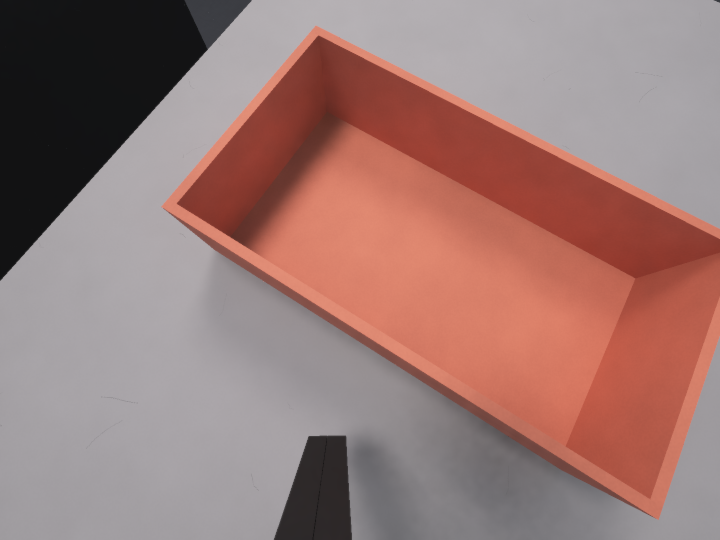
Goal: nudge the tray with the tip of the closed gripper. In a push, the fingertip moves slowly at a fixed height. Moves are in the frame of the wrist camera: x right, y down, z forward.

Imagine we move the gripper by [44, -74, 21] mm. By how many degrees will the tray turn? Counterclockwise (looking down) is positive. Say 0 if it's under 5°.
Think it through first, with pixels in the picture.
The push goes from [328, 448] to [438, 245].
In the picture, it goes mostly up.
The center of mass is at [434, 252]. Projected to the push's height, it's at [444, 239].
The push's line passes through the center of mass.
Pushing up, through the center of mass, slides it with almost no turn.
Answer: 0
